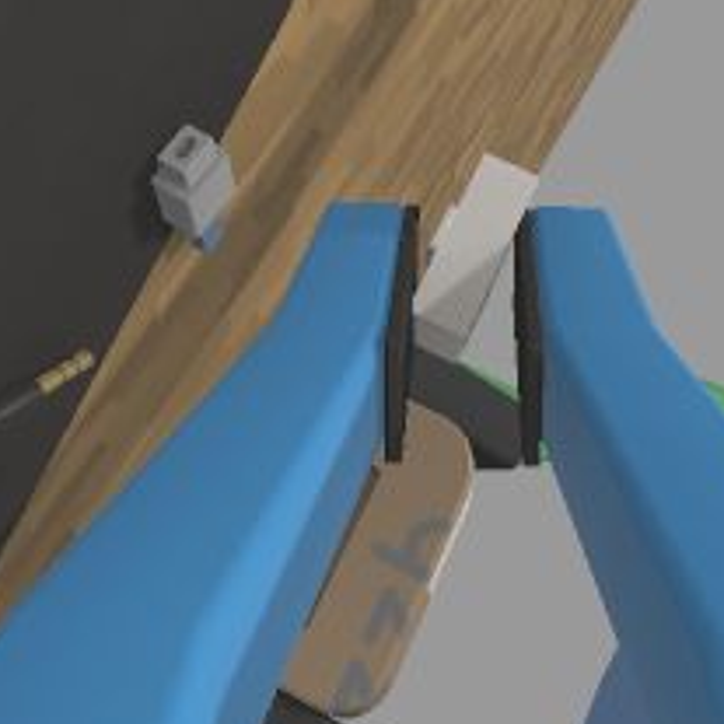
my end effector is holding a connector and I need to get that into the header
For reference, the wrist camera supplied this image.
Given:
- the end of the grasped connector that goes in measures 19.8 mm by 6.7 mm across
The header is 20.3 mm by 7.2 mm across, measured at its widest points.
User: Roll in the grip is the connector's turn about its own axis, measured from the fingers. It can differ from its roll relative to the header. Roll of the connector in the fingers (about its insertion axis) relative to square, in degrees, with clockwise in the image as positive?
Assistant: 23.7°

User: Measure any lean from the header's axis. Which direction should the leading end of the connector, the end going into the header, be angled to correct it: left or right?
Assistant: right

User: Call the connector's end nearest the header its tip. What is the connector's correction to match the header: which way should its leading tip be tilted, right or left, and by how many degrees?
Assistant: Right, 3.6 degrees

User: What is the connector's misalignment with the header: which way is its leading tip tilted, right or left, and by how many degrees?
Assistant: Left, 3.6 degrees

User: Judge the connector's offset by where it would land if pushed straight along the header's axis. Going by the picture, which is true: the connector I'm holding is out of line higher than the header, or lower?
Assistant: higher

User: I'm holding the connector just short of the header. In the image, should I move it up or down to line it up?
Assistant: down

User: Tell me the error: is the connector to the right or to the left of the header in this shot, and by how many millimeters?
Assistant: To the right, 18.4 millimeters

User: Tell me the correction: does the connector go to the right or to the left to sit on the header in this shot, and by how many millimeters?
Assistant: To the left, 18.4 millimeters

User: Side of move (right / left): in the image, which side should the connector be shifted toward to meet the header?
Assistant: Left
